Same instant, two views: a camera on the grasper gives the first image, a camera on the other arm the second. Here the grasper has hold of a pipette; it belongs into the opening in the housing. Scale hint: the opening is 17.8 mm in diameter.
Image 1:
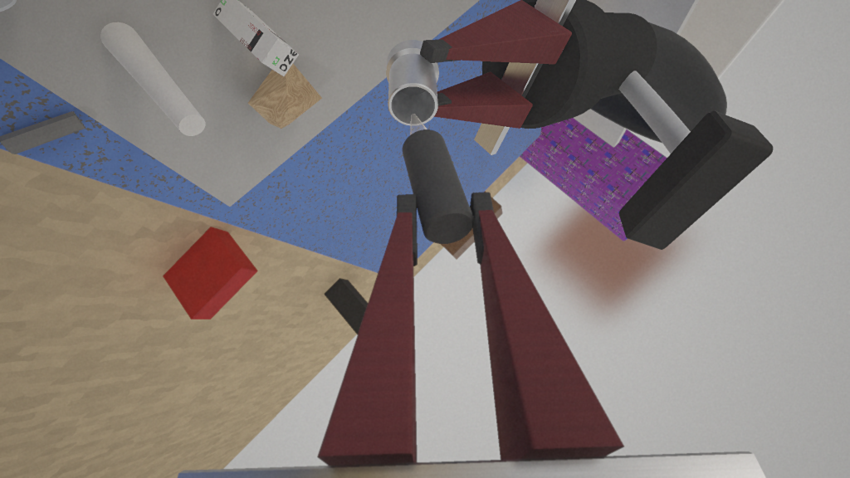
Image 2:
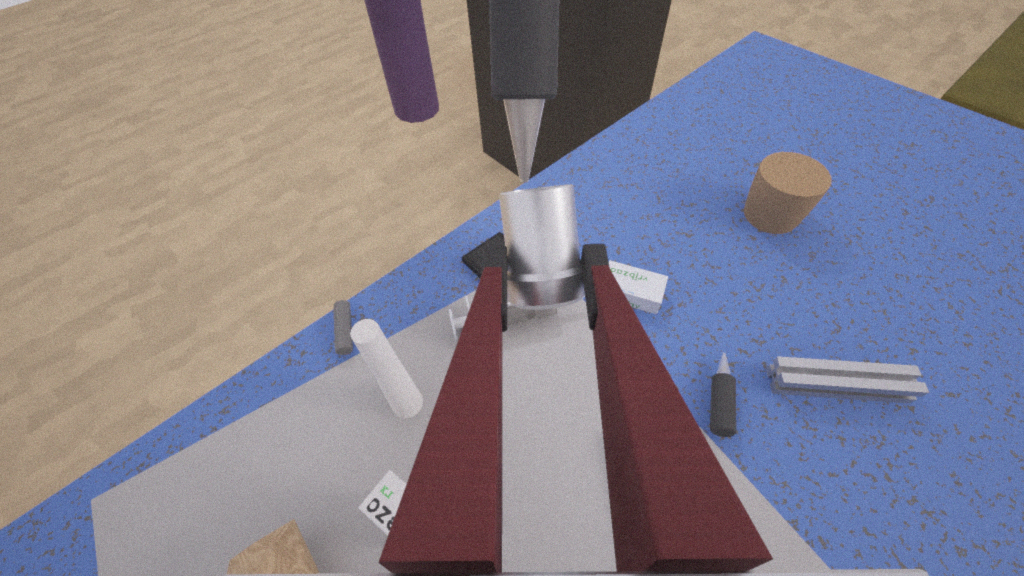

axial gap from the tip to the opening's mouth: 2 mm
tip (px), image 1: (413, 115)

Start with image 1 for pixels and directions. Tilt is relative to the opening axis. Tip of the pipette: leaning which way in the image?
Left

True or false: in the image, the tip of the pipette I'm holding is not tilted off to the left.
False
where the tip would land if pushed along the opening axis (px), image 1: (413, 112)
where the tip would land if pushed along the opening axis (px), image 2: (525, 190)
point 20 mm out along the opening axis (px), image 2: (527, 110)

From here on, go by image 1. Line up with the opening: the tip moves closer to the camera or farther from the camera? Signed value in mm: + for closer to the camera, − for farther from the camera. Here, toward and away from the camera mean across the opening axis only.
3

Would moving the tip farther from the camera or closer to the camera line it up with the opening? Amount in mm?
closer, 3 mm
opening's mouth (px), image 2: (535, 188)
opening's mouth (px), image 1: (413, 106)
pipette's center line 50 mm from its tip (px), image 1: (440, 201)

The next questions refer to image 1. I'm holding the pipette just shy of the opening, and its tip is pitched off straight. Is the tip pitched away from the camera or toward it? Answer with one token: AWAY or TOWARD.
AWAY
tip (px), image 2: (524, 182)
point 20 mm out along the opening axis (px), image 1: (413, 139)
